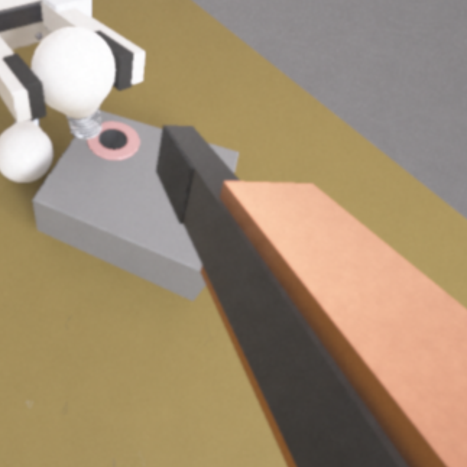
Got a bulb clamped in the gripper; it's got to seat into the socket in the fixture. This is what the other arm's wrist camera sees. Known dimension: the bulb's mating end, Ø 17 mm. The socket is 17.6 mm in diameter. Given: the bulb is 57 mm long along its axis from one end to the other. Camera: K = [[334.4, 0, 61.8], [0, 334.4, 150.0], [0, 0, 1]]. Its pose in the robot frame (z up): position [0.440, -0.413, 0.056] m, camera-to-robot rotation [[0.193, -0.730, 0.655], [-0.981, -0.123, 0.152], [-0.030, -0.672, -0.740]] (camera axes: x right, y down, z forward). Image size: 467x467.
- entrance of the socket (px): [113, 139]
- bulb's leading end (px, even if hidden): [86, 128]
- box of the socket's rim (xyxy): [98, 128, 128, 150]
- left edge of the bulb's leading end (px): [72, 128]
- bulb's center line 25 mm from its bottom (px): [78, 93]
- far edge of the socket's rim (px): [113, 128]
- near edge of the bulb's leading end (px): [85, 139]
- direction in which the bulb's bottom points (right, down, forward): [0.22, 0.60, 0.77]
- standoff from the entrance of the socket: 18.5 mm
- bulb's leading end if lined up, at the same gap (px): [115, 115]
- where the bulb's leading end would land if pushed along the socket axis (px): [85, 151]
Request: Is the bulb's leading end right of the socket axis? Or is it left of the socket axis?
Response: left
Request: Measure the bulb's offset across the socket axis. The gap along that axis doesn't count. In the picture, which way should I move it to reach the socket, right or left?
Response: right
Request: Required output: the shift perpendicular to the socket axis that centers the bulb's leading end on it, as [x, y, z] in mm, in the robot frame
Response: [12.5, -14.3, 0.0]
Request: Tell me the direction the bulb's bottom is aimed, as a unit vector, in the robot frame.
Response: [0.11, -0.17, -0.98]
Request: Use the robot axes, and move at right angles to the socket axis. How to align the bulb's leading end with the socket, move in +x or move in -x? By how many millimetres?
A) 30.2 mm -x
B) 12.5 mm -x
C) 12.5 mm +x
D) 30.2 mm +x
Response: C
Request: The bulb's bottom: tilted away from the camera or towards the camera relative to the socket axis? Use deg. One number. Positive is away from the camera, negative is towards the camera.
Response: 6
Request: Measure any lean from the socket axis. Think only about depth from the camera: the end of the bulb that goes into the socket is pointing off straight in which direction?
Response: Away from the camera
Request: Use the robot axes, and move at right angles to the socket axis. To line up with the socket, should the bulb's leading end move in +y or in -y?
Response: -y
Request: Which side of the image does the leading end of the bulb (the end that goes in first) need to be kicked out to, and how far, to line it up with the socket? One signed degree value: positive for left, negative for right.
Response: 10°
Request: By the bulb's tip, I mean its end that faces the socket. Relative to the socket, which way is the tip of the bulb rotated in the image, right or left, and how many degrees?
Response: Right, 10 degrees
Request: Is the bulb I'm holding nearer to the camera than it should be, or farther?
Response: It's nearer than it should be.
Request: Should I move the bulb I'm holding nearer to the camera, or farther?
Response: I should move it farther.
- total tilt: 12°
